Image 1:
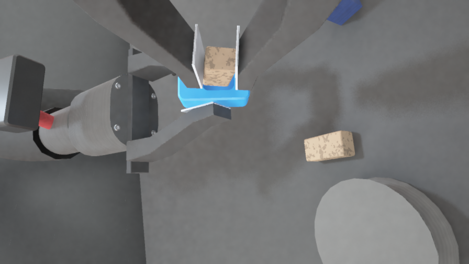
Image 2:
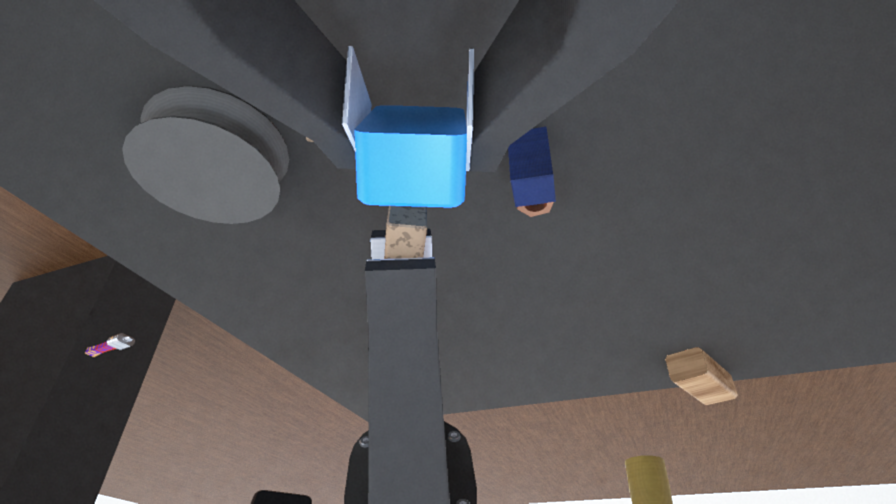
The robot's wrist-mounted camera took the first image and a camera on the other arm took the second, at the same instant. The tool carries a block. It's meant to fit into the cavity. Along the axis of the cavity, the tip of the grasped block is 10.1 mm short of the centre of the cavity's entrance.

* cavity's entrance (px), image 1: [218, 77]
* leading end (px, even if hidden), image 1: [216, 76]
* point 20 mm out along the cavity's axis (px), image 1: [217, 64]
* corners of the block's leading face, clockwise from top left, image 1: [204, 66], [228, 68], [227, 86], [203, 84]
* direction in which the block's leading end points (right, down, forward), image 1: [-0.15, 0.08, 0.99]
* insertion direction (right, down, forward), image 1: [-0.04, 0.17, 0.98]
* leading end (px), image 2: [407, 213]
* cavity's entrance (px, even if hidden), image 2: [418, 179]
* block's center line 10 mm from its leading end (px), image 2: [404, 243]
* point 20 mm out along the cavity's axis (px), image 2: [417, 243]
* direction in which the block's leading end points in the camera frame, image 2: [0.13, -0.85, -0.50]
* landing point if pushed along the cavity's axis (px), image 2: [407, 180]
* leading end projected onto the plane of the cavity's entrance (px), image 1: [216, 82]
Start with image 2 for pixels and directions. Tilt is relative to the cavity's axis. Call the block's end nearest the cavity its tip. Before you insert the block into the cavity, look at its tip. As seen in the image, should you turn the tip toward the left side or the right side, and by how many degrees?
The left side, 5 degrees
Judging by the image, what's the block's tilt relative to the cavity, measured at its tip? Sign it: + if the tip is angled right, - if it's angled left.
5°
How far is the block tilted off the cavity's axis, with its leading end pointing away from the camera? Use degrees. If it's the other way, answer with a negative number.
-7
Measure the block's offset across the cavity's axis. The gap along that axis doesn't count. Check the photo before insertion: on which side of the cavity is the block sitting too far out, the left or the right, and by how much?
The left, 3.0 mm
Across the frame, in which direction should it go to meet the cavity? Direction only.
right
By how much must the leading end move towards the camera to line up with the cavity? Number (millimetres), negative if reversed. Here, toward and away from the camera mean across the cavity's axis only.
-0.8
